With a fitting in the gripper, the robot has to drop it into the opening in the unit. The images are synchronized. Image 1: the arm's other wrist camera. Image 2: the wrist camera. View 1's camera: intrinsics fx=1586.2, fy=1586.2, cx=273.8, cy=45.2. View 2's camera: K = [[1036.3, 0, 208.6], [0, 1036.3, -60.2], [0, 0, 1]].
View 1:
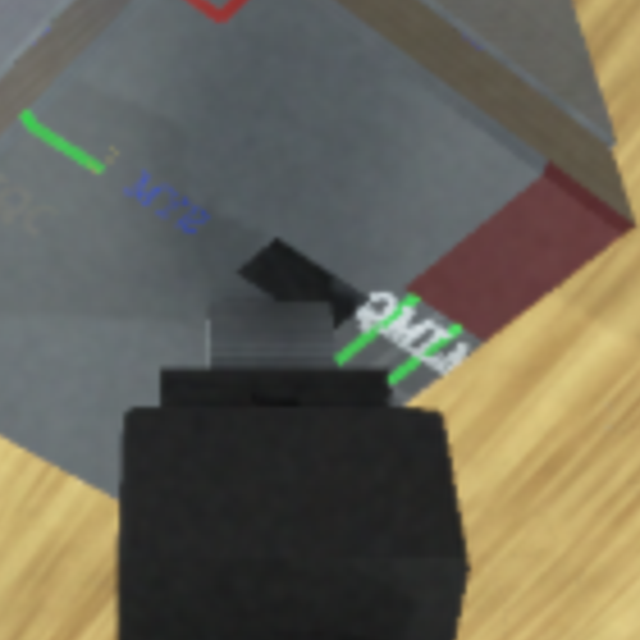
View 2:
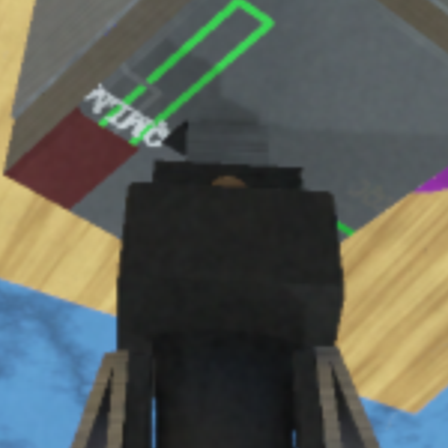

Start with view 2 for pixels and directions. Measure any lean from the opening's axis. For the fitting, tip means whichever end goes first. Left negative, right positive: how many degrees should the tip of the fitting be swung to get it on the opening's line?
-1.6°

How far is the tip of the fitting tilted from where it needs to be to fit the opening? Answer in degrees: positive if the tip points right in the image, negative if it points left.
+1.6°

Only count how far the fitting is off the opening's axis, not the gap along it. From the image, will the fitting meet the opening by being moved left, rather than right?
Yes

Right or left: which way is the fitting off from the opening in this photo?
It's off to the right.

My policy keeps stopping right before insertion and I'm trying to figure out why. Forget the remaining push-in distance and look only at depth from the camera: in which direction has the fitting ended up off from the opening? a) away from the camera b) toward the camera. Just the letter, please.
b

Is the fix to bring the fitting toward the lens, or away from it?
Away from the lens, 3.6 mm.

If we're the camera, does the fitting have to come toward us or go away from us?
away from us

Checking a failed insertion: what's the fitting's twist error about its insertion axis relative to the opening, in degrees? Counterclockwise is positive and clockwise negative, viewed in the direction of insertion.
38.1°

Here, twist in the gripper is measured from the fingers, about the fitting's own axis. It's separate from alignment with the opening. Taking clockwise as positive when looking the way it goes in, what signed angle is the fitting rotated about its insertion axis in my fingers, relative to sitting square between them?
4.4°

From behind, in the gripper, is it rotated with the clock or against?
with
